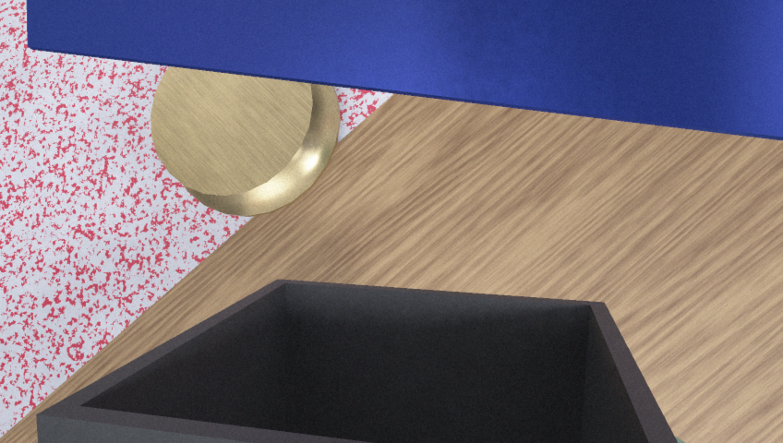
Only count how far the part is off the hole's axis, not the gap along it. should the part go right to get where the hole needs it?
no
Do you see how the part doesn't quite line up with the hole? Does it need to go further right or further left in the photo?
It needs to go further left.
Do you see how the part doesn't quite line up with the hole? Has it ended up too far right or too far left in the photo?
It's ended up too far right.
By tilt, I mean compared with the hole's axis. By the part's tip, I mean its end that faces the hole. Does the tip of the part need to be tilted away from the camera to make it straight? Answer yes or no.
no
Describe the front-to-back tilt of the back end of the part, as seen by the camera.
Leaning toward the camera
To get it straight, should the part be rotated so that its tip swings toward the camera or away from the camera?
Toward the camera
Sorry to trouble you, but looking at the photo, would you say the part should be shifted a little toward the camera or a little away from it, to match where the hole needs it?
away
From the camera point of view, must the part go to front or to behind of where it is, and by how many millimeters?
To behind, 12 mm
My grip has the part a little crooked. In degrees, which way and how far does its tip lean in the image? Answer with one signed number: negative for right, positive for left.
5°
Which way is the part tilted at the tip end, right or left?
Left
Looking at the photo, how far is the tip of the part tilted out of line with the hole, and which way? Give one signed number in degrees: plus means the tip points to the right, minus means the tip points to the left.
-5°
